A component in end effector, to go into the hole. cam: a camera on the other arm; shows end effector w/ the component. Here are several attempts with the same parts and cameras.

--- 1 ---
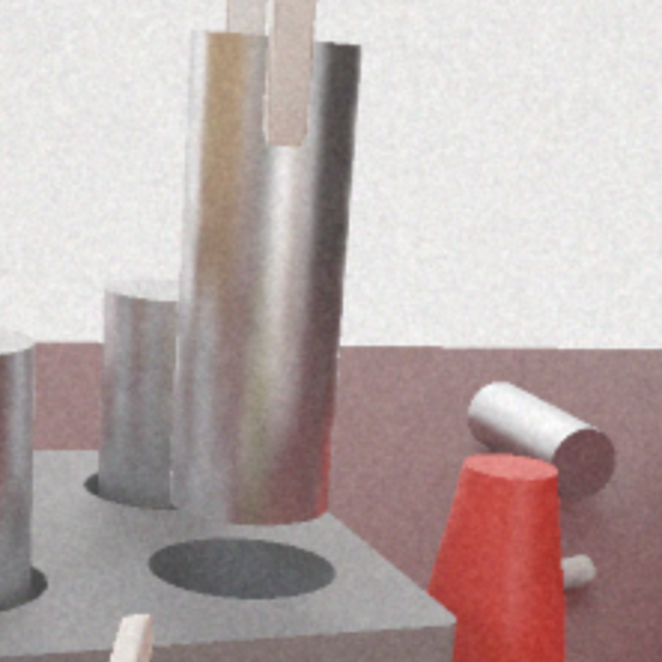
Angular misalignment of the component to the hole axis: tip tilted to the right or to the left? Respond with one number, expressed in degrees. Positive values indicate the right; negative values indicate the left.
0.0
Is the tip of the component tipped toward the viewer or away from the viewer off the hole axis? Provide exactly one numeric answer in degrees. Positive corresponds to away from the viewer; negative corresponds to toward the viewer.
0.0
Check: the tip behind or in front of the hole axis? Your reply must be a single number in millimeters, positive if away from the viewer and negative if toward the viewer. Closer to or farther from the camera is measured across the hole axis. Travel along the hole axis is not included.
0.4
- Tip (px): (249, 502)
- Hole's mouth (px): (242, 567)
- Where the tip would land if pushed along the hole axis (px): (245, 566)

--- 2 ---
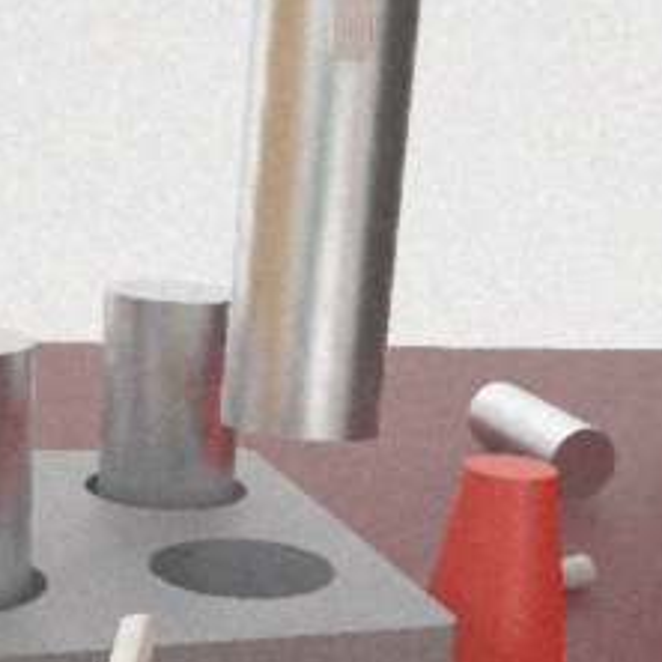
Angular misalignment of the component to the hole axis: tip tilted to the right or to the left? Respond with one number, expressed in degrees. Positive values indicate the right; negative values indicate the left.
-1.2
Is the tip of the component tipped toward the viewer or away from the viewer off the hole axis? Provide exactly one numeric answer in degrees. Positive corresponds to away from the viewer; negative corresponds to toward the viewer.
-5.3
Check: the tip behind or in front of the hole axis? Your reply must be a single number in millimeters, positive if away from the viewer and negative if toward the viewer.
2.0
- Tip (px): (299, 427)
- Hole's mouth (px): (242, 567)
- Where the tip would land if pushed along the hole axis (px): (289, 565)

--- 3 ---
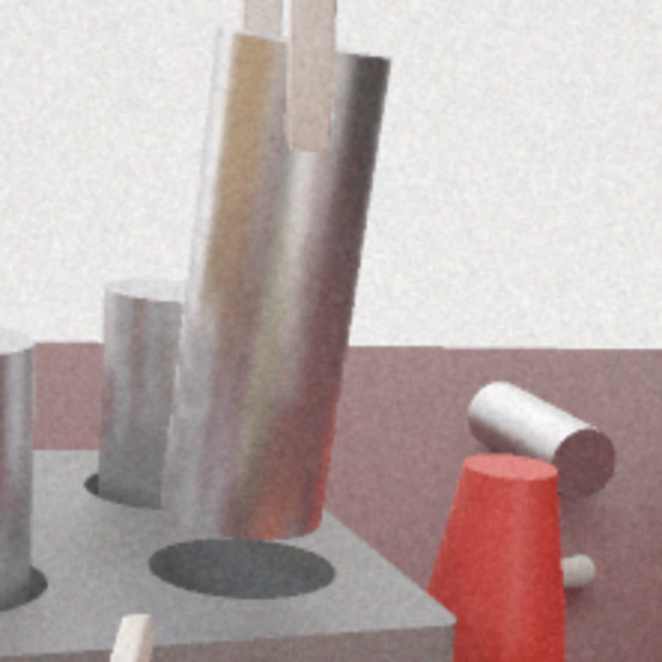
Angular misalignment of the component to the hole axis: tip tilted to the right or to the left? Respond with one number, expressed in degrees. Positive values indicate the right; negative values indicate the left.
-4.1
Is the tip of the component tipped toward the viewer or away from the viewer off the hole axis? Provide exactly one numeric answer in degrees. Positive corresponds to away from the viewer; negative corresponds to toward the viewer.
2.1
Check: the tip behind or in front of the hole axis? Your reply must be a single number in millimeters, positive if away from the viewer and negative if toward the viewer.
-4.4
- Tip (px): (241, 511)
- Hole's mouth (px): (242, 567)
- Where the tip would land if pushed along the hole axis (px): (237, 575)

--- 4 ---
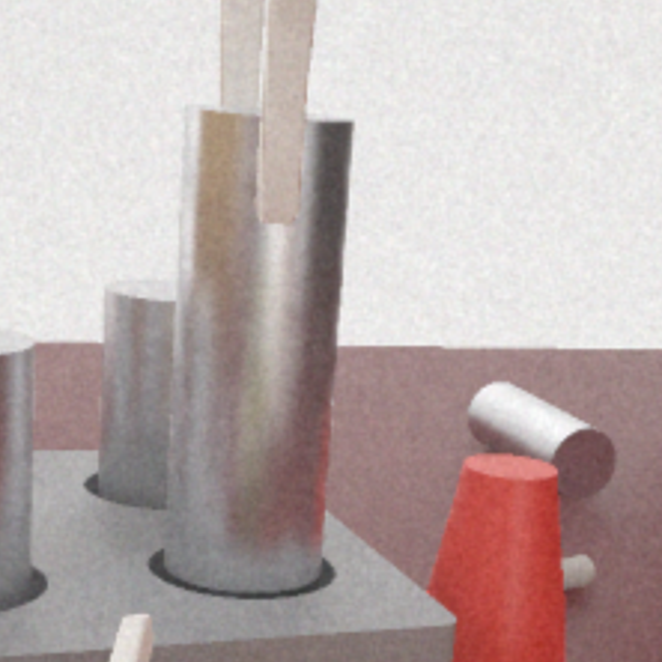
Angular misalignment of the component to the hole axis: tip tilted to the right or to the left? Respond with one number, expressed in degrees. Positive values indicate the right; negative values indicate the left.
0.0
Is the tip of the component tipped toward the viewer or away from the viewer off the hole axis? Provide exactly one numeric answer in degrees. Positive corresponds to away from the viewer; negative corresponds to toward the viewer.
0.0
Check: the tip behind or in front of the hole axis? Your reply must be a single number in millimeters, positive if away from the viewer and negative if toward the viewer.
0.0
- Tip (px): (242, 566)
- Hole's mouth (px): (242, 567)
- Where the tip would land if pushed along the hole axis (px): (242, 567)

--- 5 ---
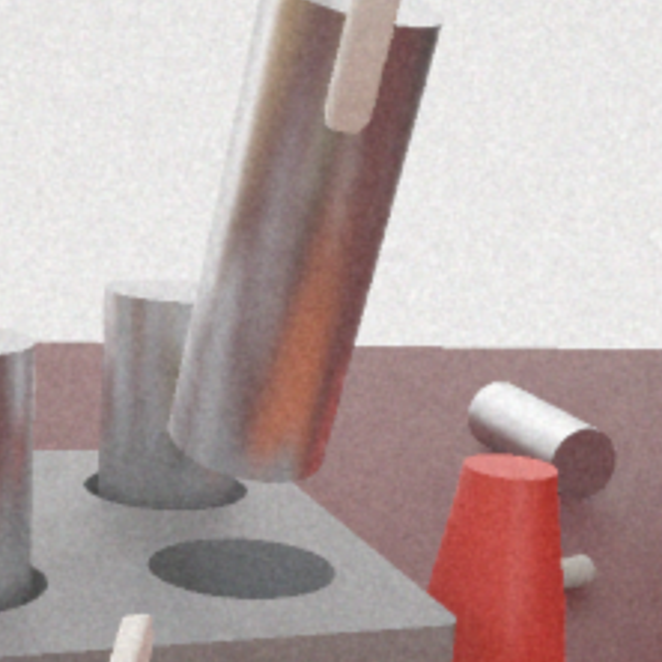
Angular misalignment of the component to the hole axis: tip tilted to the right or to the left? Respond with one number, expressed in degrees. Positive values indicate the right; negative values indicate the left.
-9.0
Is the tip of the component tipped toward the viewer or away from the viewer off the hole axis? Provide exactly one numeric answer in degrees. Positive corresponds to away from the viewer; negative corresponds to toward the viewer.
14.0
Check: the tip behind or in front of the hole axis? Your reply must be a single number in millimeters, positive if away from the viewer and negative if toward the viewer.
2.5
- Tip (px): (247, 441)
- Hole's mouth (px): (242, 567)
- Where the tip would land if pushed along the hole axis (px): (239, 561)

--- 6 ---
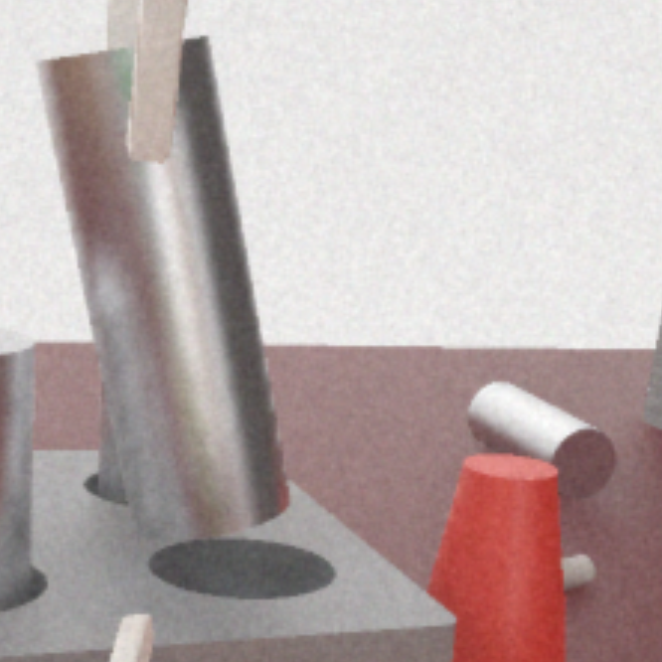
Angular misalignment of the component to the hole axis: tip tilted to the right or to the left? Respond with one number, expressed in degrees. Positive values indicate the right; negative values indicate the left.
13.3
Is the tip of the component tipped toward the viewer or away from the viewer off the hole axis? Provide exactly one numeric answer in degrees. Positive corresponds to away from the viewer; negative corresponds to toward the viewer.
0.2
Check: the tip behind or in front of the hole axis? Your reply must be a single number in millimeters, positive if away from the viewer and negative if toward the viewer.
-1.8
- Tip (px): (212, 513)
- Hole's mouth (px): (242, 567)
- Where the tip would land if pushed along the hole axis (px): (209, 568)

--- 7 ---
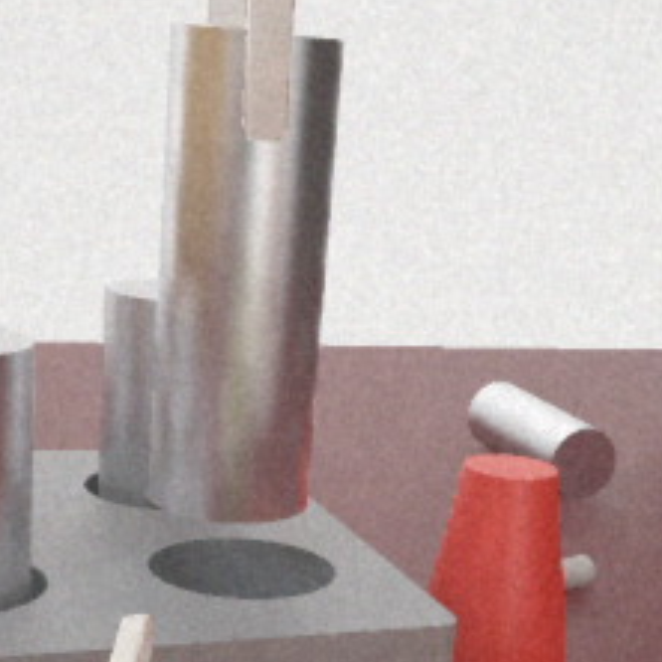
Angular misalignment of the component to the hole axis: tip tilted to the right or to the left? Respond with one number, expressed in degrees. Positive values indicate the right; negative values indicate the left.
-0.5
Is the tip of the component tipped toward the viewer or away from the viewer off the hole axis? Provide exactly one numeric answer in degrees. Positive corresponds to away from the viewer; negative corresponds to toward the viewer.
0.5
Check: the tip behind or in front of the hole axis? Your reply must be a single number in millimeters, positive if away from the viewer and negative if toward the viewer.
-0.5
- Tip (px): (227, 498)
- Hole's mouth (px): (242, 567)
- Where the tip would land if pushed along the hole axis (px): (224, 567)
